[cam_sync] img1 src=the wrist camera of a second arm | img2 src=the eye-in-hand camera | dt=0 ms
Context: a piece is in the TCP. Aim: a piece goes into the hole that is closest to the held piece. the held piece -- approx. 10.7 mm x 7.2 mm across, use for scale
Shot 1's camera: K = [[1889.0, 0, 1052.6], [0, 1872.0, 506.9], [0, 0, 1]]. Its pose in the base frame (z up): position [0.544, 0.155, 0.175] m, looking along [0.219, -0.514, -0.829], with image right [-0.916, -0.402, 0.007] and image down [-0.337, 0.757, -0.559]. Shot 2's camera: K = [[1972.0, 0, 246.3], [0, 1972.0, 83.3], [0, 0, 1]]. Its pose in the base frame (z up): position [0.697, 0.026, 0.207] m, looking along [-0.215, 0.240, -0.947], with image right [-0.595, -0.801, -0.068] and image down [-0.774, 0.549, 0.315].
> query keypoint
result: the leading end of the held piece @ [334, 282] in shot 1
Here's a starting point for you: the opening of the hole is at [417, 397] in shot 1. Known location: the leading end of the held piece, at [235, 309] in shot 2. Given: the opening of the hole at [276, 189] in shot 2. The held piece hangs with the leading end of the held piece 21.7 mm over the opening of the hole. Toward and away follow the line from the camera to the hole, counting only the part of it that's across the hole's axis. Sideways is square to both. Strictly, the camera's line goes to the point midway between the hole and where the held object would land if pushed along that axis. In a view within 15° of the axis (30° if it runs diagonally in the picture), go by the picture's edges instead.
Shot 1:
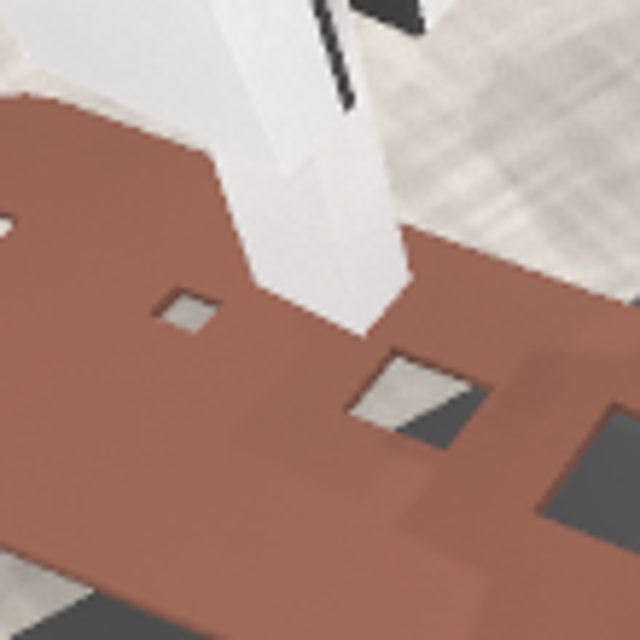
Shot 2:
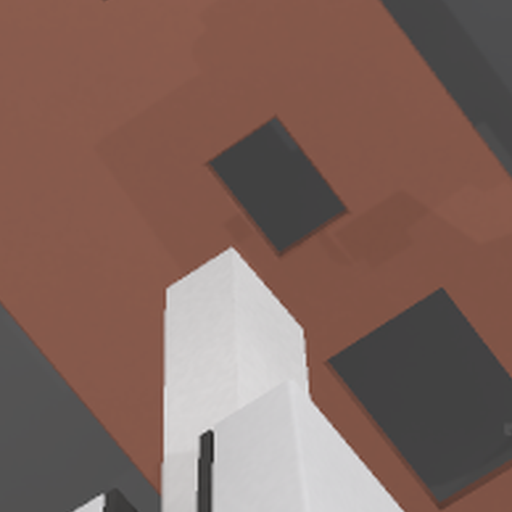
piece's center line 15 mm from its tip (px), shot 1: [303, 173]
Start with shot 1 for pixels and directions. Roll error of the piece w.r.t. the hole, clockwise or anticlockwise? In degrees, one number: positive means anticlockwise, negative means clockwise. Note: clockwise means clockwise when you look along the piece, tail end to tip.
-1
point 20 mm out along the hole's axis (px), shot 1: [357, 262]
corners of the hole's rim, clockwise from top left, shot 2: [204, 165], [275, 118], [348, 213], [278, 259]
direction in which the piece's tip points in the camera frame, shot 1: [-0.16, 0.49, 0.86]
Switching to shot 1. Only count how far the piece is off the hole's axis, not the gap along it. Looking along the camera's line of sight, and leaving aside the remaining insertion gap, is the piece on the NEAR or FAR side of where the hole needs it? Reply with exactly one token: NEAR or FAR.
NEAR
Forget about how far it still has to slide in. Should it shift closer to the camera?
No
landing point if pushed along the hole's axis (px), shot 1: [402, 427]
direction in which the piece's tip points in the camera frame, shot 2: [-0.03, -0.44, 0.90]
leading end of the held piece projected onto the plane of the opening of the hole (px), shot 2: [251, 216]
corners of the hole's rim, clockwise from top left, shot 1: [391, 346], [494, 385], [444, 449], [340, 408]
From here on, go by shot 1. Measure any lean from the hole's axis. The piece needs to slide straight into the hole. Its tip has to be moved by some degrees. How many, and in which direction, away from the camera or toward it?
8 degrees, toward the camera.
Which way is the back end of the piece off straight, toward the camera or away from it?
Toward the camera, by 8°.
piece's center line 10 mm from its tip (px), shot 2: [237, 374]
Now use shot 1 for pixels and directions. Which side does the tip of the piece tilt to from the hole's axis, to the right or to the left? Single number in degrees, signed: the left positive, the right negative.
6
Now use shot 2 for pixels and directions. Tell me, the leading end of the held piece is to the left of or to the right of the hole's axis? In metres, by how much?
left, 0.0021 m
